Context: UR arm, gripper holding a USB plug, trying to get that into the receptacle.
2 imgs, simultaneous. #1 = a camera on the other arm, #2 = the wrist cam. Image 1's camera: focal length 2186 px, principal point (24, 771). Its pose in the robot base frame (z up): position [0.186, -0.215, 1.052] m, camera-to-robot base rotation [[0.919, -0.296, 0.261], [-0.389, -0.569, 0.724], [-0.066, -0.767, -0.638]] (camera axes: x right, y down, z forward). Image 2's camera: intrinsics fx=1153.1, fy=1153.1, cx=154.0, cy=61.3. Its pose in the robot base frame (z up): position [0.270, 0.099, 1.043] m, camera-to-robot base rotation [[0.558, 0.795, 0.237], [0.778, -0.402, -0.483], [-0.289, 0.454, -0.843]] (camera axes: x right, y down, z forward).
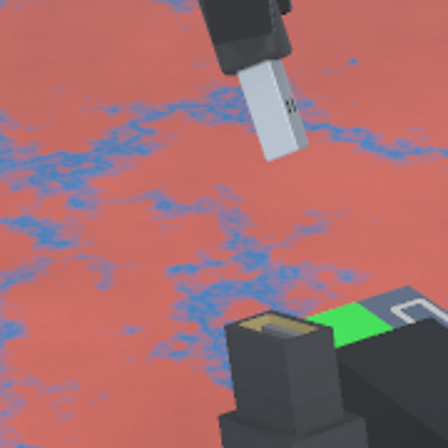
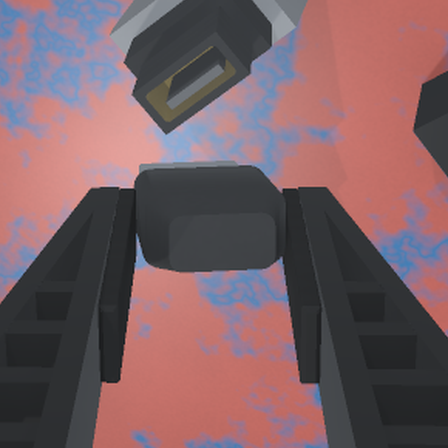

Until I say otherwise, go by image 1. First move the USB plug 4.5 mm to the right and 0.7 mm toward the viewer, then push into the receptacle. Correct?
Not yet. That move goes the wrong way. Tilt the USB plug's tail end 11.2° to the right and 12.5° toward the viewer, pivoting on its tip. Twist it 38.2° anticlockwise, as seen from its tail end. Move the USB plug 4.5 mm to the left and 0.7 mm toward the viewer. Then guide it straight in.
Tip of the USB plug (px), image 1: (288, 154)
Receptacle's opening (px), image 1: (277, 326)
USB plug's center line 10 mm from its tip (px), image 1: (264, 80)
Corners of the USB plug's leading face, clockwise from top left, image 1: (266, 162), (299, 149), (310, 146), (278, 158)
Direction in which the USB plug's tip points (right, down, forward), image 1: [0.35, 0.91, 0.21]
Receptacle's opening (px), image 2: (190, 84)
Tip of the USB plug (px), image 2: (187, 179)
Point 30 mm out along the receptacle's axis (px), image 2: (171, 171)
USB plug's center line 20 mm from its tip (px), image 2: (208, 217)
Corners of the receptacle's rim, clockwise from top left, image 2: (144, 96), (214, 44), (237, 72), (167, 123)
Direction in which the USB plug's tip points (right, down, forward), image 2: [-0.08, -0.10, 0.99]
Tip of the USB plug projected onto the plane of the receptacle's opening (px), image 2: (199, 113)
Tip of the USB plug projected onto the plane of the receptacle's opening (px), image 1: (309, 319)
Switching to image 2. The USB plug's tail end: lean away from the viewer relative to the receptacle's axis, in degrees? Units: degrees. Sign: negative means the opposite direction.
-14.6
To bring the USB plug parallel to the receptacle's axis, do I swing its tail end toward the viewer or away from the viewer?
Away
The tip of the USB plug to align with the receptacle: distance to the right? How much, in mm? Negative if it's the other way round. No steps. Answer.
-2.1
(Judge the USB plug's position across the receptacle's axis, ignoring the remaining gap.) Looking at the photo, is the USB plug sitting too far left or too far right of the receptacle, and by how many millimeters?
Too far right, 2.1 mm
